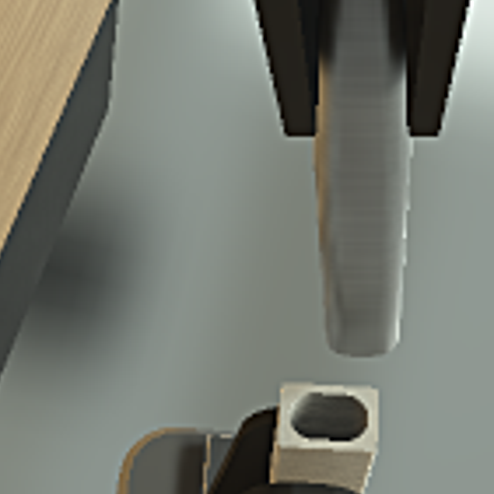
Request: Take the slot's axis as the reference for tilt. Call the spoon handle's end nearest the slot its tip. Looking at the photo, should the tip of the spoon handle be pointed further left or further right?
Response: It should be pointed further left.

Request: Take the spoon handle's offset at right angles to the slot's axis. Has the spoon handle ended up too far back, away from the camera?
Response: Yes

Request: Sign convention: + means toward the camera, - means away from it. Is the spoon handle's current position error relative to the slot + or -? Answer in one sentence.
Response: The error is -.

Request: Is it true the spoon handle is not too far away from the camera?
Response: No

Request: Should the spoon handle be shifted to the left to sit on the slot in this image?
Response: Yes

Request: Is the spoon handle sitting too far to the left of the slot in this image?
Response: No

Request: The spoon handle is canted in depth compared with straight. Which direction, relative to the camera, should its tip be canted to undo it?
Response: Toward the camera
